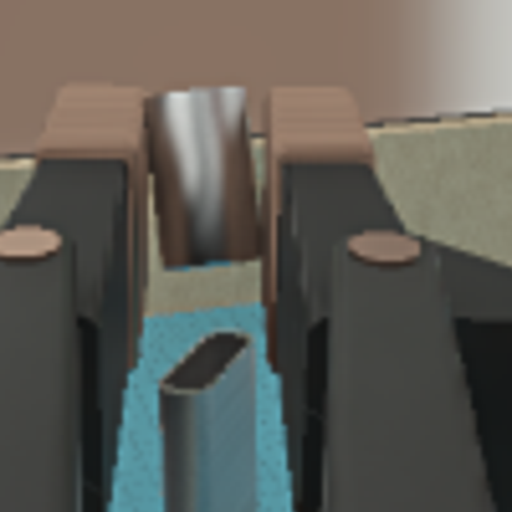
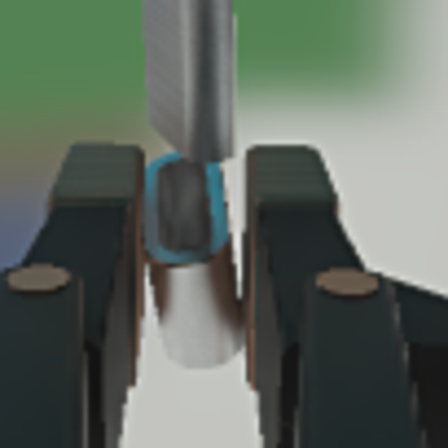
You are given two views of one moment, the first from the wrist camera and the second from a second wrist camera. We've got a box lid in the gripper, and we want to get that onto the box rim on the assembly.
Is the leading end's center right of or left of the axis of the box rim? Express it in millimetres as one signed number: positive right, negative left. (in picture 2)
-1

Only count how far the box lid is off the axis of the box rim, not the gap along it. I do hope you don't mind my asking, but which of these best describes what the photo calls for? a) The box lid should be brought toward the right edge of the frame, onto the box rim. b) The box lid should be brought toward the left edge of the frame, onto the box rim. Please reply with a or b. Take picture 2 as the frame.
a

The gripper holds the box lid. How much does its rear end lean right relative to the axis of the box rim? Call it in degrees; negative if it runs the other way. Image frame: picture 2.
5.9

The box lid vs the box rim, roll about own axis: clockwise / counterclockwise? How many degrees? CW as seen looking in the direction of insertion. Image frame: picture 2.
counterclockwise, 18.9°

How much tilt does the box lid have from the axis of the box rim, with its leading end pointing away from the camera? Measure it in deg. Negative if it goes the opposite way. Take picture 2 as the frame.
-14.2

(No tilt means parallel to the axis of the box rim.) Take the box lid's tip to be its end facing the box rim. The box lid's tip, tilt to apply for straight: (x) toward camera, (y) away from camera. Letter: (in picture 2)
y

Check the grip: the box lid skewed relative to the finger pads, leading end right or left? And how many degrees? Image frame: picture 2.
left, 7.8°

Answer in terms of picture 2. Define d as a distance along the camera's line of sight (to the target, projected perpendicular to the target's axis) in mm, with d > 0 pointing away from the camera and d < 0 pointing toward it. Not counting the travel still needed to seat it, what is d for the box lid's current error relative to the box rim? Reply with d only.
3

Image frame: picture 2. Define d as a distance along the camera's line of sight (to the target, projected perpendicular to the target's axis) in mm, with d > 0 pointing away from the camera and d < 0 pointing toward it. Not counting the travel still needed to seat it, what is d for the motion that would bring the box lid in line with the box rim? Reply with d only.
-3

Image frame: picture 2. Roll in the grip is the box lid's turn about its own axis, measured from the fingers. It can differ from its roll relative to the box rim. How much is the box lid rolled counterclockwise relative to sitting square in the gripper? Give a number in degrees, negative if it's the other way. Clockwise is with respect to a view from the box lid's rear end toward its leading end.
-3.8
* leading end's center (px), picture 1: (216, 259)
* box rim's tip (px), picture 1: (208, 359)
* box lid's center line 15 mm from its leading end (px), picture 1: (197, 109)
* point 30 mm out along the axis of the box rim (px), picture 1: (198, 57)
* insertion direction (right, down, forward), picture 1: [0.03, 0.98, 0.19]
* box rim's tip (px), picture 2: (190, 135)
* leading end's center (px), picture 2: (183, 203)
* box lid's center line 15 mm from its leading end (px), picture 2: (199, 298)
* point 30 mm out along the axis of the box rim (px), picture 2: (198, 373)
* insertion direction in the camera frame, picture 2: [-0.03, -0.92, -0.39]
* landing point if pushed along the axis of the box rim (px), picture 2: (180, 126)
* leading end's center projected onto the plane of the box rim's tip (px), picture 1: (218, 347)

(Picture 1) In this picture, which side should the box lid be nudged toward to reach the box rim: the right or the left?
It should be nudged toward the left.

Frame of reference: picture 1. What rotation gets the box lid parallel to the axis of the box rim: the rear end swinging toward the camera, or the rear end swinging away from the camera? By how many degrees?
toward, 14.4°

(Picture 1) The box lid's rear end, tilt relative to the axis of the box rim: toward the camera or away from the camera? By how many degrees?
away, 14.4°
